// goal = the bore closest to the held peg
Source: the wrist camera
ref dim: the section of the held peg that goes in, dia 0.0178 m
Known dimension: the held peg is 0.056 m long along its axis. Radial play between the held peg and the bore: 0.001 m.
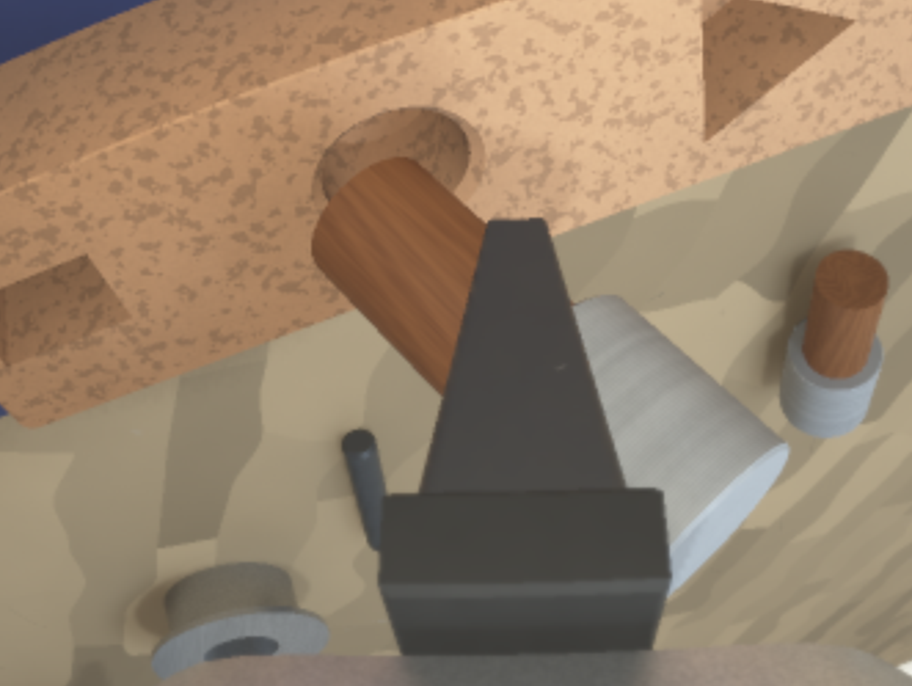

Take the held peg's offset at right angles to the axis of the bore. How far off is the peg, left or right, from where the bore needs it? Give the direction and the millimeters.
5 mm left
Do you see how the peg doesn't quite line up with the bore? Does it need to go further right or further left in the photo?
It needs to go further right.
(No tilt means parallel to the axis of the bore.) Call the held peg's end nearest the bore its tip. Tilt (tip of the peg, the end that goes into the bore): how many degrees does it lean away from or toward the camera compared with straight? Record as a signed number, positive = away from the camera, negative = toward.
-8°
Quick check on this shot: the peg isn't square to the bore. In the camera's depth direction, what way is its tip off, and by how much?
Toward the camera, 8°
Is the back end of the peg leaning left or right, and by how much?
Right, 22°
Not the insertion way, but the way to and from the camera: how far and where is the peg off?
1 mm too close to the camera
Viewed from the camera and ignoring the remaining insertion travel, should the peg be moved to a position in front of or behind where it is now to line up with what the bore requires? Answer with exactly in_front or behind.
behind
